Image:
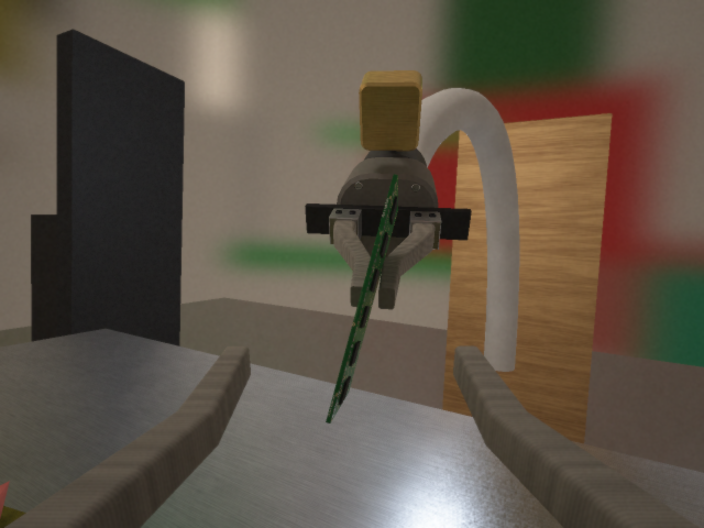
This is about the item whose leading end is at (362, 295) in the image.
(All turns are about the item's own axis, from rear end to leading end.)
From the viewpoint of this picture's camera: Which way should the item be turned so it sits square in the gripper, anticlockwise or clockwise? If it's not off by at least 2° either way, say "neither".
anticlockwise
